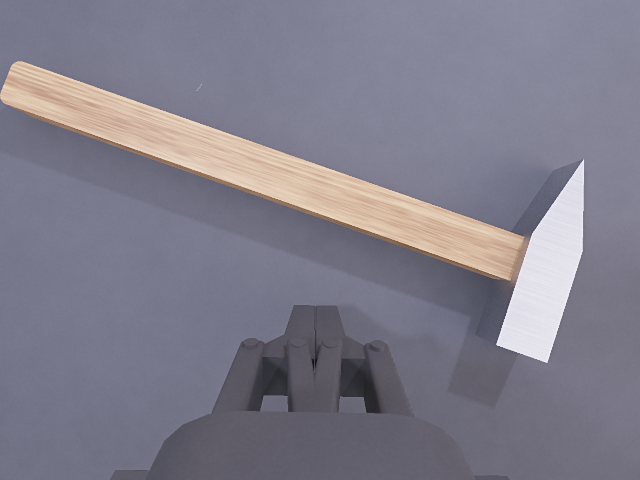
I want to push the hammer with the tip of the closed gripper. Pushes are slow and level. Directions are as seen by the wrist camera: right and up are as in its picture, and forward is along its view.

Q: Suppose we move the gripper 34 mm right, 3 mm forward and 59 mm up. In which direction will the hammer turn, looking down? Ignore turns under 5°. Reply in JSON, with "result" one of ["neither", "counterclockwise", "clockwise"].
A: {"result": "clockwise"}

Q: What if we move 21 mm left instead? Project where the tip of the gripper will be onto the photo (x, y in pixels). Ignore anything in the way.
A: (263, 321)

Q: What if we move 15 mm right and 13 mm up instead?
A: (353, 289)

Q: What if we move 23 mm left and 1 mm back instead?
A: (256, 322)

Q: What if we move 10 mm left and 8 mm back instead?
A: (288, 325)
